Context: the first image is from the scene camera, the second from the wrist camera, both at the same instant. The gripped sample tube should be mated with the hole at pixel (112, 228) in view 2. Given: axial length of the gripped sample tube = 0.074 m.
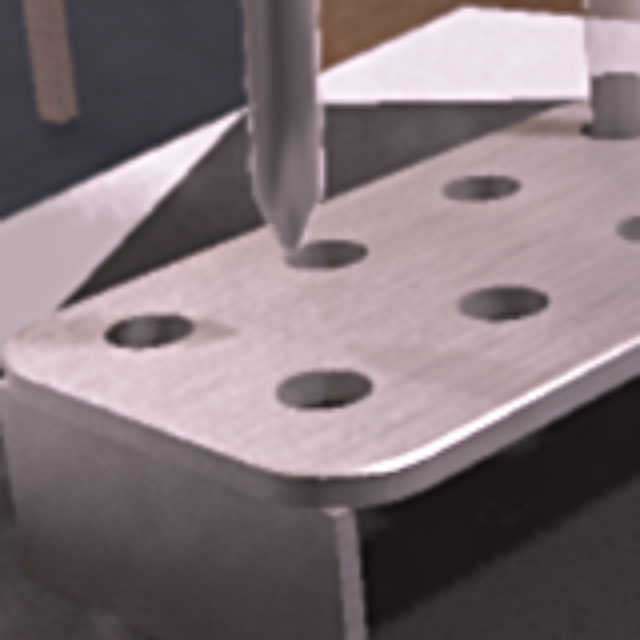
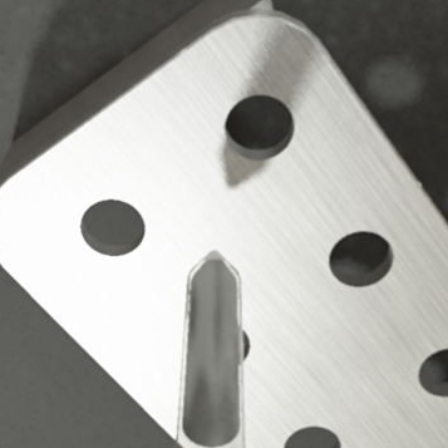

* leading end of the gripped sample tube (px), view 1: (290,253)
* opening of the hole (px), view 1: (323,389)
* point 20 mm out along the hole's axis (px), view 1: (309,231)
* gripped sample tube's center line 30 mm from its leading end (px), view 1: (280,17)
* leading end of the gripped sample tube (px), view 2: (214,255)
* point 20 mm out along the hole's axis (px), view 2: (101,287)
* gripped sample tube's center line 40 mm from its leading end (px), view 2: (211,421)
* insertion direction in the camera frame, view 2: [-0.01, -0.47, 0.88]
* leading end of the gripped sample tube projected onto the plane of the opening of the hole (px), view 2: (214,224)
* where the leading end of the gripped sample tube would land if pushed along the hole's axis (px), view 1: (298,333)
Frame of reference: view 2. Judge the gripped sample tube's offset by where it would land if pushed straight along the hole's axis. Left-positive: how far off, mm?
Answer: -18.0 mm
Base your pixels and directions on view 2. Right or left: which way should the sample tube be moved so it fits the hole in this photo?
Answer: left
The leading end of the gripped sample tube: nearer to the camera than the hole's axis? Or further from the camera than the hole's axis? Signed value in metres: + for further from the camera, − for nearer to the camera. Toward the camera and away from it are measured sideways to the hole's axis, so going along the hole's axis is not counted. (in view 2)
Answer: -0.0026
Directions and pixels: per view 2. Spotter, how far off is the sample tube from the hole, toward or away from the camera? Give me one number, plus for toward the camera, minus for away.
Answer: +2.6 mm
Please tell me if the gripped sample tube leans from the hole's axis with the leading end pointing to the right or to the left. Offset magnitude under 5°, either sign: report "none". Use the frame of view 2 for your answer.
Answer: none
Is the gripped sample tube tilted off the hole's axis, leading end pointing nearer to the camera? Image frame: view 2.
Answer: yes
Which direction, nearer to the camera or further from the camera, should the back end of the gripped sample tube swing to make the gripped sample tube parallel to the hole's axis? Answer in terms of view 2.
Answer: nearer
